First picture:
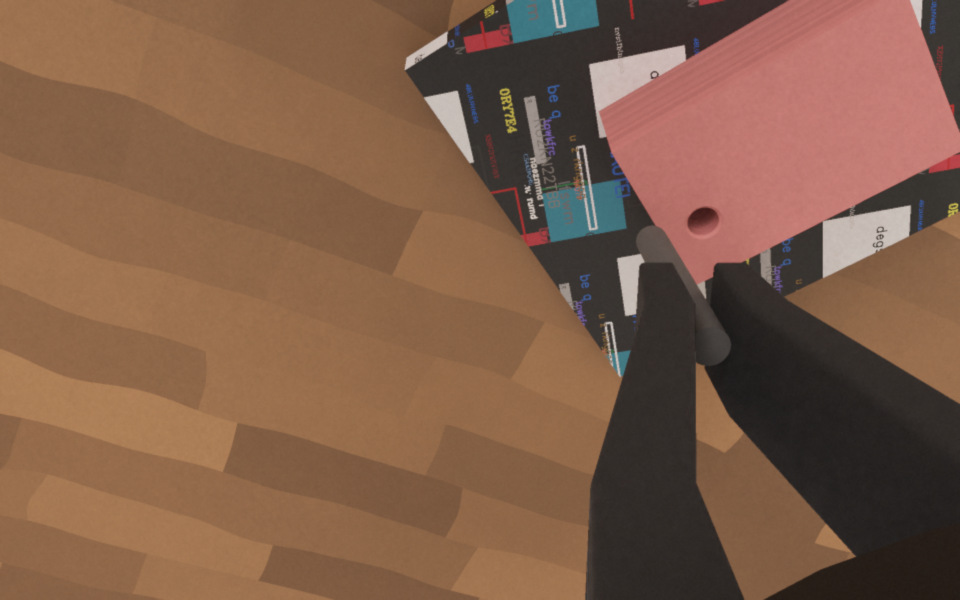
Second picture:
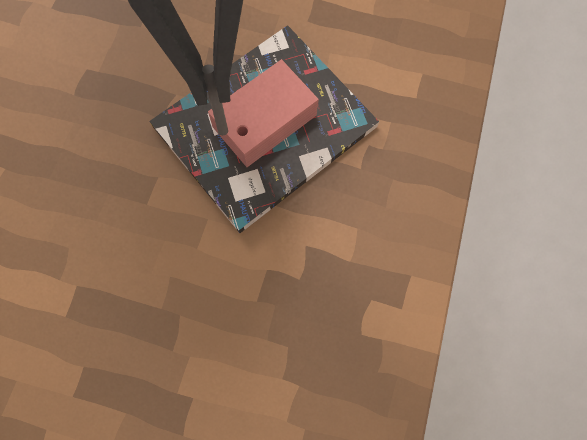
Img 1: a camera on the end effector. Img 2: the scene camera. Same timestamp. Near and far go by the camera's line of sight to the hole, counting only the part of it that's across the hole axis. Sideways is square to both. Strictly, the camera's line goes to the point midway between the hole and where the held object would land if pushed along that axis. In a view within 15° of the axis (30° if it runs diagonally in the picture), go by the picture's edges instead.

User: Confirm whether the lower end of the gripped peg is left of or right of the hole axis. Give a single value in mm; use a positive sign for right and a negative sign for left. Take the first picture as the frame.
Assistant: -12.4

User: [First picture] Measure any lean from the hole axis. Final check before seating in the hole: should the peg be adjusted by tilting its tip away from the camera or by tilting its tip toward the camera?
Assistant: It should be adjusted by tilting its tip 11° toward the camera.

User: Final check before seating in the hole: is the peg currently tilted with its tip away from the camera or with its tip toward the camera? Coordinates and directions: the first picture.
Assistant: It is tilted with its tip 11° away from the camera.

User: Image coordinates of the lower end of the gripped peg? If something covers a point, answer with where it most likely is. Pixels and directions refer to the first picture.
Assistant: [651, 240]

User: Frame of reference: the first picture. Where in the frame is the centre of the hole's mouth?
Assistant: [703, 222]

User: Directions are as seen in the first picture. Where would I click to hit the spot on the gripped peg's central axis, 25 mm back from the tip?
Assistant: [672, 278]

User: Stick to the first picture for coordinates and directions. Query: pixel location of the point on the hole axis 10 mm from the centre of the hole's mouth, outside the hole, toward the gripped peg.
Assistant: [713, 244]

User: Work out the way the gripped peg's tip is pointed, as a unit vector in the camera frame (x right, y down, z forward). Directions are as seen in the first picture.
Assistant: [0.00, -0.36, 0.93]

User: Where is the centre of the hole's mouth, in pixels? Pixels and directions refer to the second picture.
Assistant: [242, 130]

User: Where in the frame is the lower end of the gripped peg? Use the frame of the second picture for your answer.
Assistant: [223, 131]

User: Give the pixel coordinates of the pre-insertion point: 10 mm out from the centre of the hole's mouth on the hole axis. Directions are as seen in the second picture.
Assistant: [241, 124]

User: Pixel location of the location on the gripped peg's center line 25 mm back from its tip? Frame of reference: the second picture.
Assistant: [217, 107]

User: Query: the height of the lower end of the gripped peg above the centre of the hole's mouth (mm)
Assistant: 5.5

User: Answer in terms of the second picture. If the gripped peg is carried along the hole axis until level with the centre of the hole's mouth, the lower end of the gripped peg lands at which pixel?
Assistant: [224, 134]

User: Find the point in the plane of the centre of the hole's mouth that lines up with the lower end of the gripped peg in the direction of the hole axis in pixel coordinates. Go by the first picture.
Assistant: [647, 228]
